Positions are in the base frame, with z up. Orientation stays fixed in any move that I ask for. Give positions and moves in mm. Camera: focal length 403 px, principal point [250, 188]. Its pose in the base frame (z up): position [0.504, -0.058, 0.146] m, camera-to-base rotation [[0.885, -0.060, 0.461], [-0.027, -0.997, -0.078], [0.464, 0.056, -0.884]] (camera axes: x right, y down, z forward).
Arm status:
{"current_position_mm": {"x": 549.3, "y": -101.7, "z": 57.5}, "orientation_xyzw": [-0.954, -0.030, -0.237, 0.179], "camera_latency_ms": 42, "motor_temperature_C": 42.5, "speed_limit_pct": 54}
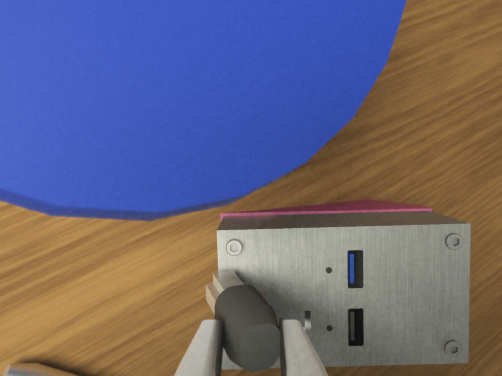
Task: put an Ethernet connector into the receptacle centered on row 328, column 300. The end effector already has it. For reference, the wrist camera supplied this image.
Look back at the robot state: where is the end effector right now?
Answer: {"x": 549.3, "y": -101.7, "z": 57.5}

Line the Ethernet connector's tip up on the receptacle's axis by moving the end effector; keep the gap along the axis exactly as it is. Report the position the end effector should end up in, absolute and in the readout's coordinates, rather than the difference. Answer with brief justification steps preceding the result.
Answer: Now at {"x": 549.3, "y": -101.7, "z": 57.5}
Move by {"x": 21.7, "y": -15.3, "z": 11.4}
x: 549.3 + 21.7 = 571.0
y: -101.7 - 15.3 = -117.0
z: 57.5 + 11.4 = 68.9
Answer: {"x": 571.0, "y": -117.0, "z": 68.9}

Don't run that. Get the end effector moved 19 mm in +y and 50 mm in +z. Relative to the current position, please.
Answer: {"x": 0.0, "y": 19.0, "z": 50.0}
